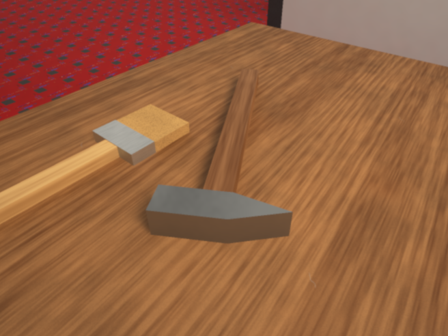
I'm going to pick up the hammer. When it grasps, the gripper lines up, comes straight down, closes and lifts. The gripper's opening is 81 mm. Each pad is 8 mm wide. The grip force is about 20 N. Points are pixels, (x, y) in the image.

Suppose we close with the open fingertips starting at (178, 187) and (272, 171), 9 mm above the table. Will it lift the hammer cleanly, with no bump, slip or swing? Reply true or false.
false
